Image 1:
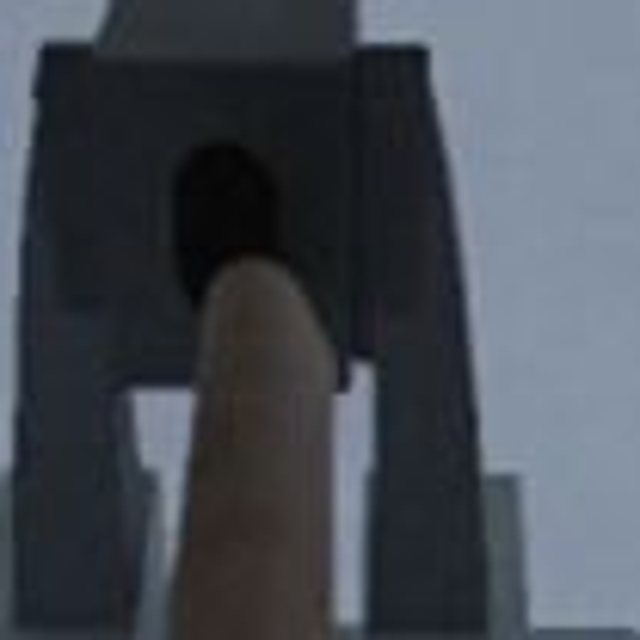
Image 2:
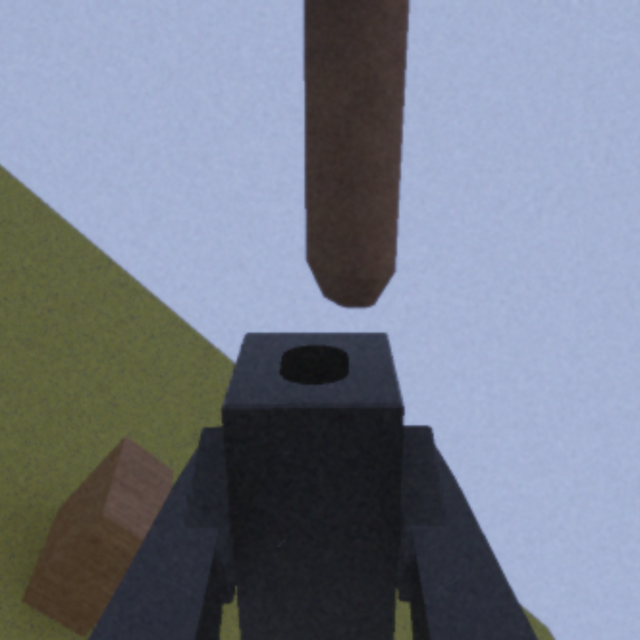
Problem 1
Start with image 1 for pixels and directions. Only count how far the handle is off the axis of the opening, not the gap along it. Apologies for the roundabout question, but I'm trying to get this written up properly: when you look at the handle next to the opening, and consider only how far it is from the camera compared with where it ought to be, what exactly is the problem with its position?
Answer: It's too far from the camera
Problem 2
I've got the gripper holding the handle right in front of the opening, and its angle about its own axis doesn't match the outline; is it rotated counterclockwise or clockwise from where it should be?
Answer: It's rotated 26.3° counterclockwise from where it should be.
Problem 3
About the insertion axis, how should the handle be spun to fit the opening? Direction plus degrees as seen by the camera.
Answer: CW 26.3°
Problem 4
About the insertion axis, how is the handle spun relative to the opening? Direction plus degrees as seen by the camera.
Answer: CCW 26.3°
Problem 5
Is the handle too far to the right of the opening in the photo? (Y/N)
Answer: Y
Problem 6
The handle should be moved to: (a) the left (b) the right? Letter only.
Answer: a
